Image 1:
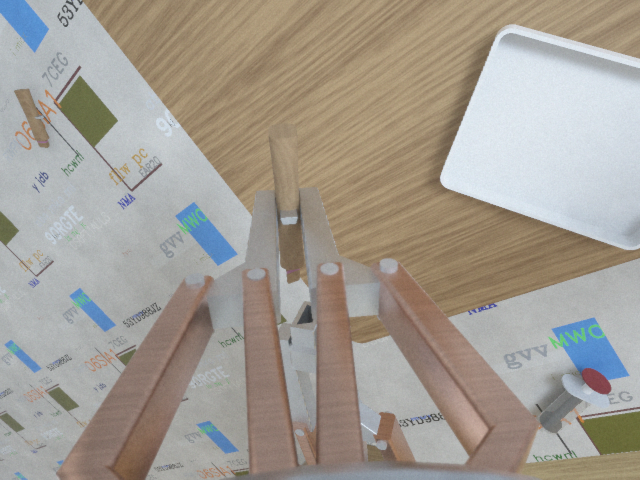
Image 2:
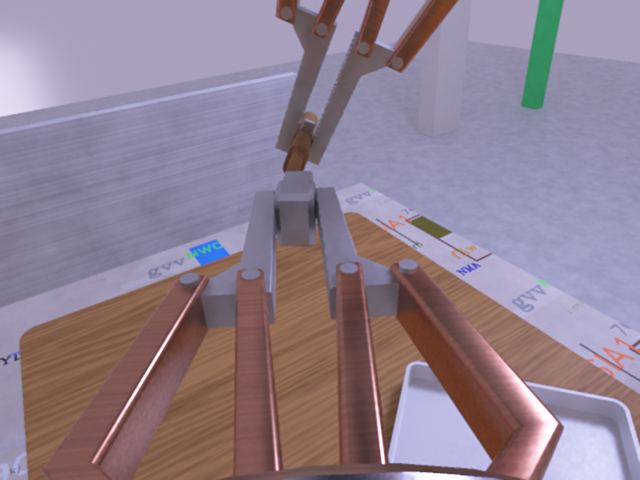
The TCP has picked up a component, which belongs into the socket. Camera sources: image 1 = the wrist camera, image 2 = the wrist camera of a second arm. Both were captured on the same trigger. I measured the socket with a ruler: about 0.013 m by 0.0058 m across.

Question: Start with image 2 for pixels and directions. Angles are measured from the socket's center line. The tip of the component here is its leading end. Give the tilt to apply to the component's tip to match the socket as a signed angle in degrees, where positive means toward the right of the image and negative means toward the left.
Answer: +2°

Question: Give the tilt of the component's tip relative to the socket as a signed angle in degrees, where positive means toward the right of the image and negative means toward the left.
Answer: -2°

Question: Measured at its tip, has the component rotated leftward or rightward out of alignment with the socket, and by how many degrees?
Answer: Leftward, 2°

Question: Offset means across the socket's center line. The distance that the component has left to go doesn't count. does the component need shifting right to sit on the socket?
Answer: yes

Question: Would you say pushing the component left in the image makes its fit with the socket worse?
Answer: Yes
